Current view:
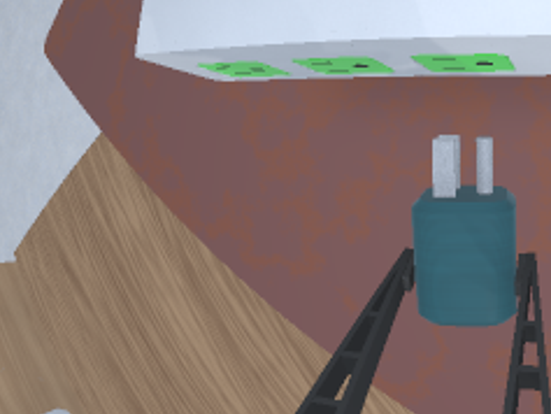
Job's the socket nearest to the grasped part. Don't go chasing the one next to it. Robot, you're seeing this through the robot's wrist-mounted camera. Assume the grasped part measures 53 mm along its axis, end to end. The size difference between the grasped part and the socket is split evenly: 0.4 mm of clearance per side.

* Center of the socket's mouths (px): (465, 63)
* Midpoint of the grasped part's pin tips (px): (464, 136)
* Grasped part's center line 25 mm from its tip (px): (465, 221)
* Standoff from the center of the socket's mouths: 22.6 mm
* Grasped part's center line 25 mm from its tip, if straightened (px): (463, 223)
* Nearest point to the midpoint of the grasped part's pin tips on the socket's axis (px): (462, 138)
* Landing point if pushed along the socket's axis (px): (466, 59)
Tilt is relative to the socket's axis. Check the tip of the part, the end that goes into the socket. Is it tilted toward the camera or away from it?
Toward the camera
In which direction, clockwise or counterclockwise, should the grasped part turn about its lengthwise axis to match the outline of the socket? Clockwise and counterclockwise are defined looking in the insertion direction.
Counterclockwise
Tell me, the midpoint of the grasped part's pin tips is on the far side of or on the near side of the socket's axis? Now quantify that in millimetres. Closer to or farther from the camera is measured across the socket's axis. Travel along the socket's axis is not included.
Unclear from this view: probably between 19.0 mm to the near side and 3.0 mm to the near side. A closer look or another angle would help.
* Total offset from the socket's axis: 6.6 mm
